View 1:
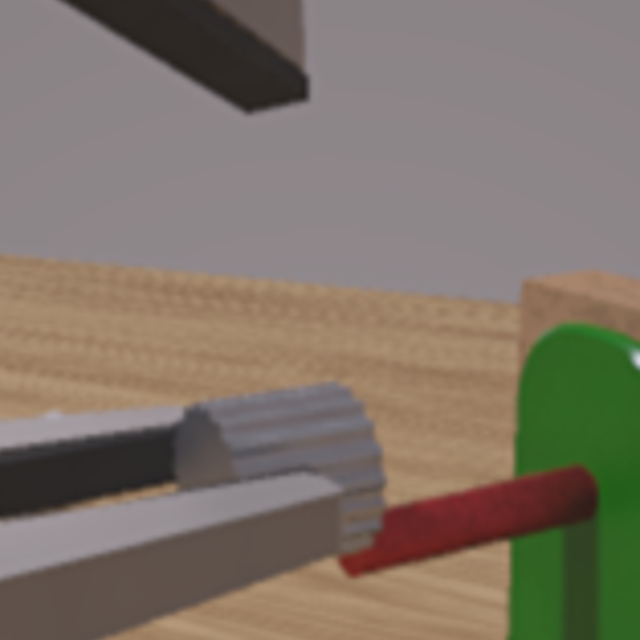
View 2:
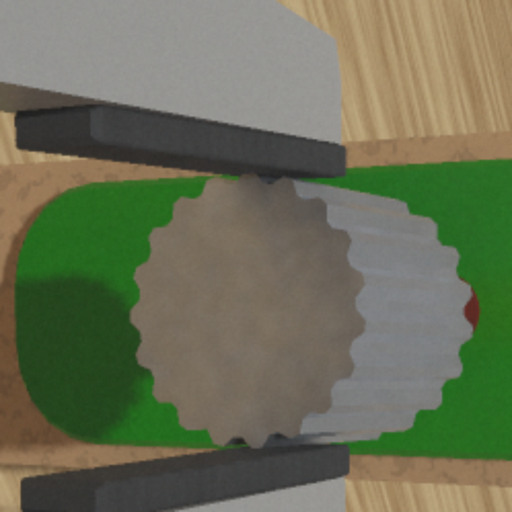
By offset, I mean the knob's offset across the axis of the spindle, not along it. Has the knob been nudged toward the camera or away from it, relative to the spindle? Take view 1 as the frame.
Toward it
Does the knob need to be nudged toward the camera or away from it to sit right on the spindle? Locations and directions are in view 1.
Away from it
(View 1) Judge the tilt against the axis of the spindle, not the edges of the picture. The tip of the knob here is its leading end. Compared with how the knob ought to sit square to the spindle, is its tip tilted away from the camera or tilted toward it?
Toward it
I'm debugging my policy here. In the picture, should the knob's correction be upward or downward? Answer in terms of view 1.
Downward
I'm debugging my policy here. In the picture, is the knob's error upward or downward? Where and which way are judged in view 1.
Upward
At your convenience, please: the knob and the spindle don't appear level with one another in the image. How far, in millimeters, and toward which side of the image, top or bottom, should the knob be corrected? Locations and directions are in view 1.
Toward the bottom, 9.0 mm
